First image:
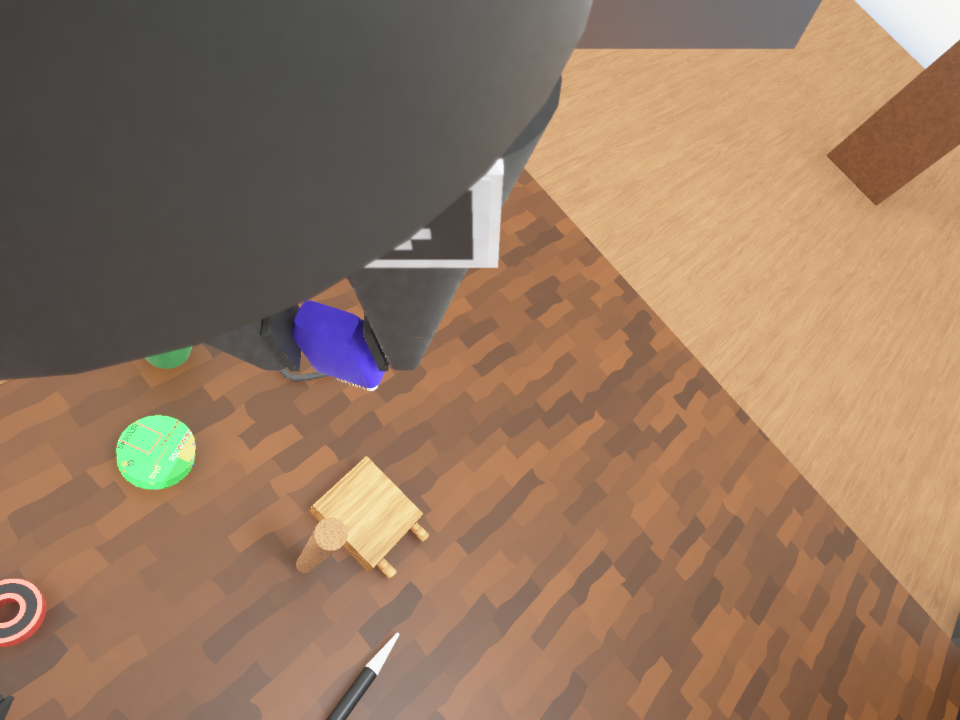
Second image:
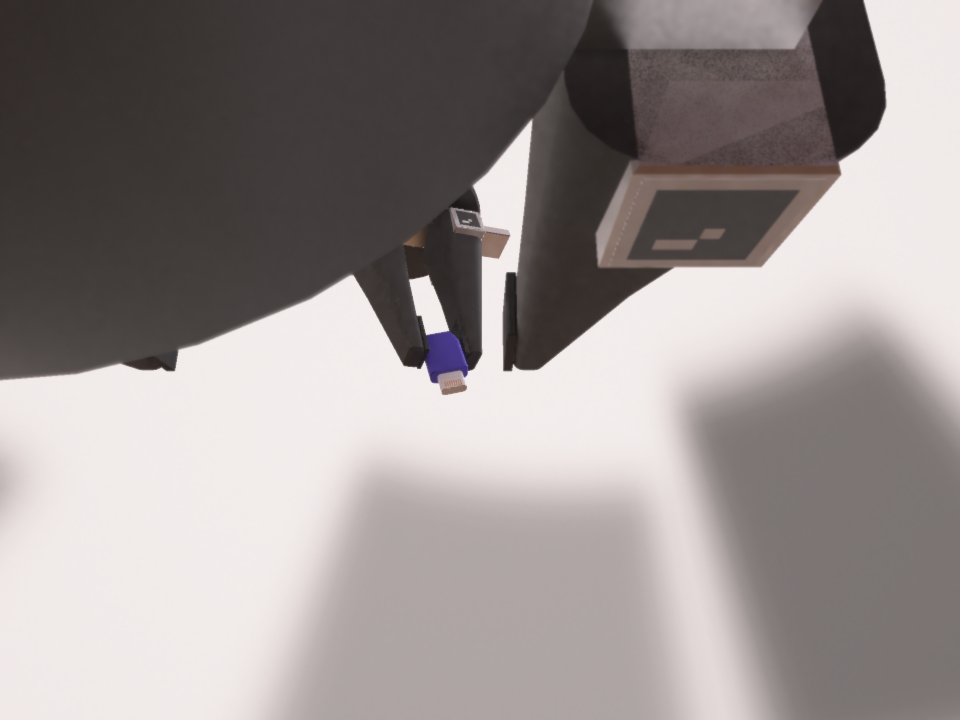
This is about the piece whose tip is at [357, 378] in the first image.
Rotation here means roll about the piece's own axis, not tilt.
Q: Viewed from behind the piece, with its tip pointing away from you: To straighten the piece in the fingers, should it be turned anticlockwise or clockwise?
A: Anticlockwise
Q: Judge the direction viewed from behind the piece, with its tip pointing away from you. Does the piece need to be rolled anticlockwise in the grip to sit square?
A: Yes
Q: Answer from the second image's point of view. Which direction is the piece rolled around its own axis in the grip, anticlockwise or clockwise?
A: Anticlockwise
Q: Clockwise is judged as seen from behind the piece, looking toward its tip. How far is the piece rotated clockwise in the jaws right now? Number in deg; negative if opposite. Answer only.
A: 19
